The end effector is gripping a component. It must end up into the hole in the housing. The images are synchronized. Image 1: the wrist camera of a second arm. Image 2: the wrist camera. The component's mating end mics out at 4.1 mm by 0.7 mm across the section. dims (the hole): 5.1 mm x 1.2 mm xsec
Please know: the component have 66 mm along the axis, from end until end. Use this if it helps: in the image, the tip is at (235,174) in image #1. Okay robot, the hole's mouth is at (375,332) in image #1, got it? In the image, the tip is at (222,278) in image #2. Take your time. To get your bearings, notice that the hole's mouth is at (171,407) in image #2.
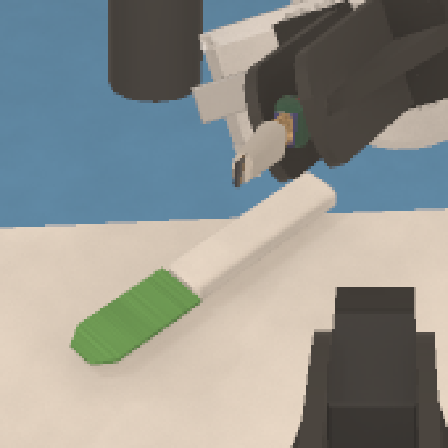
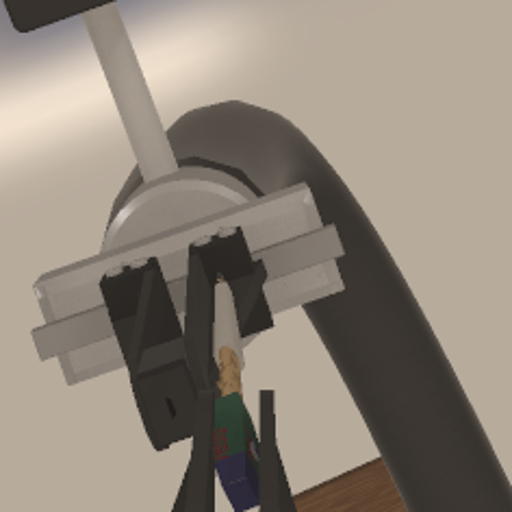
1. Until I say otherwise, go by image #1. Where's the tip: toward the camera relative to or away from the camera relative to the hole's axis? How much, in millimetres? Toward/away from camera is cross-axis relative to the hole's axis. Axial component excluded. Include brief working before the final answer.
Image #1: tip at (235,174), hole at (375,332)
Image #2: tip at (222,278), hole at (171,407)
Let g be the gap along the axis, d the offset away from image #1's camera, and s the offset to the right in image #1
s ≈ -21.9 mm
In image #1 it looks 20.1 mm out along the axis: 0.55 g - 0.83 d - 0.09 s = 20.1
In image #2 it looks -26.2 mm out along the axis: 0.3 g + 0.79 d + 0.53 s = -26.2
Solving: g = 3.2 mm, d = -19.7 mm
=> toward, 19.7 mm

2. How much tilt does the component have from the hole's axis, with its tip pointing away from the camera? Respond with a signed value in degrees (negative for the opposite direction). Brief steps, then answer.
Tip at (235,174)
50 mm back along its center line: (289,124)
If it were straight, that would be at (269,40)
The difference has a component of 75.2 px away from the camera
At about 5.35 px/mm, that's 75.2 / 5.35 = 14.1 mm
Its rear end leans asin(14.1 / 50) = 16° that way, so its tip points toward the camera
=> -16

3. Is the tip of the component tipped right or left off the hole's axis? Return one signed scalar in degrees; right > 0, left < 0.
-6
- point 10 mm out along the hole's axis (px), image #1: (377,293)
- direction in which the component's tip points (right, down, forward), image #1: [-0.08, 0.00, -1.00]
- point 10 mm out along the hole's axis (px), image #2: (169,422)
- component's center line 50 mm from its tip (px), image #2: (235,428)
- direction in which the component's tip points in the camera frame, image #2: [-0.03, -0.31, 0.95]
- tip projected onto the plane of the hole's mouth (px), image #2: (222,275)
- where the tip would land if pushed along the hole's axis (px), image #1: (232,186)
